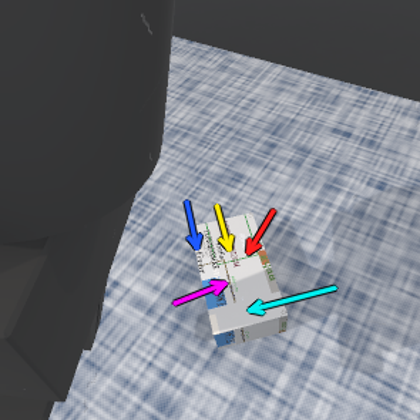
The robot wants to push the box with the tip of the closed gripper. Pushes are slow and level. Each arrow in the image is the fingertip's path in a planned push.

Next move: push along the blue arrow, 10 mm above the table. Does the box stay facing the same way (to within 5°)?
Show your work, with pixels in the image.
The push goes from (186, 202) to (196, 247).
In the image, it goes mostly down.
The center of mass is at (236, 277).
The push's line passes left of the center of mass.
Pushing down, left of the center of mass, turns it counterclockwise.
Answer: No.
